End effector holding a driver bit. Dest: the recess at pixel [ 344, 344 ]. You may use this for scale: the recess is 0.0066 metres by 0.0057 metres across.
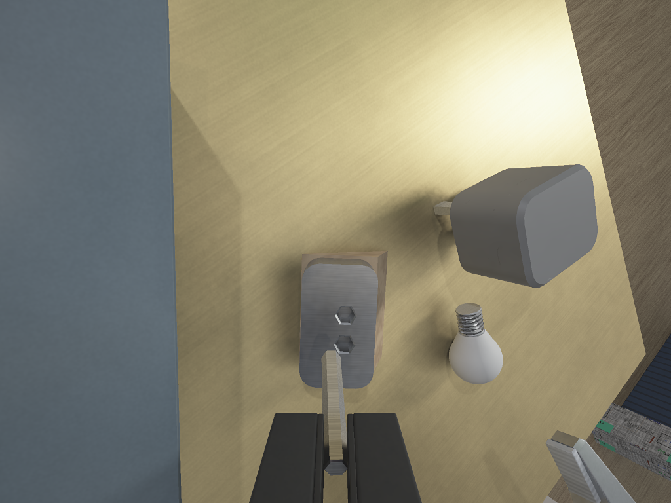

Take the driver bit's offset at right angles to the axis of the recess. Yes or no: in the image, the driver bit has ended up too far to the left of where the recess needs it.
Yes

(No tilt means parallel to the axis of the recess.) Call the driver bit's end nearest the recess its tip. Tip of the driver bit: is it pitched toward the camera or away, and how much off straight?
Toward, 17°

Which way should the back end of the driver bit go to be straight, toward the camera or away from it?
Toward the camera, by 17°.

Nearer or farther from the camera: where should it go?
farther

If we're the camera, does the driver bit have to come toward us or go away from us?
away from us
